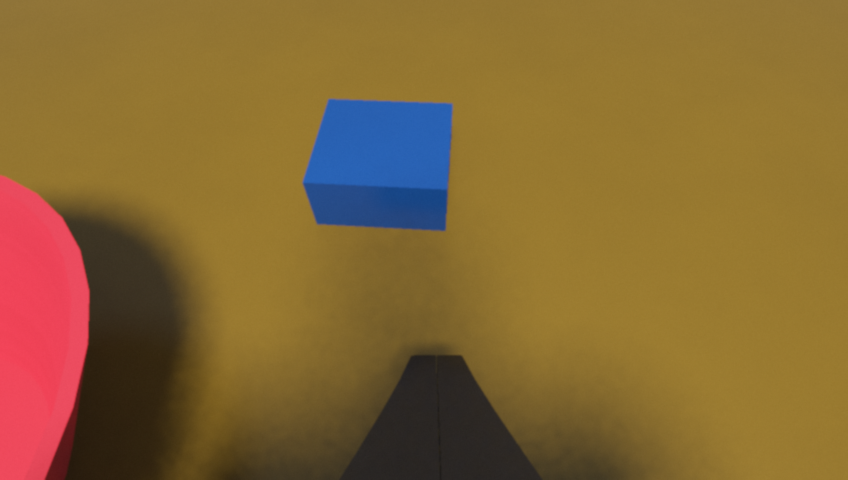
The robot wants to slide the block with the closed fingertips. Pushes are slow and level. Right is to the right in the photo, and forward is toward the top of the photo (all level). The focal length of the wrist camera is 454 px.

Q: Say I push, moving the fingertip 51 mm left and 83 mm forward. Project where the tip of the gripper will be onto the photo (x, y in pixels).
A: (297, 150)

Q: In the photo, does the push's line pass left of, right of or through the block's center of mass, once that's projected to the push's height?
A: Left of it

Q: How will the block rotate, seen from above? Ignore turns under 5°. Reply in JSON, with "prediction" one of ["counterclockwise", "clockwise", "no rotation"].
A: {"prediction": "clockwise"}

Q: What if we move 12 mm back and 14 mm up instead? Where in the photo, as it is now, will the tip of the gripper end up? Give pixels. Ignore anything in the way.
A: (439, 390)

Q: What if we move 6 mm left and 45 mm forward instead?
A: (416, 230)

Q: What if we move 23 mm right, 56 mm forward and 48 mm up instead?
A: (524, 83)
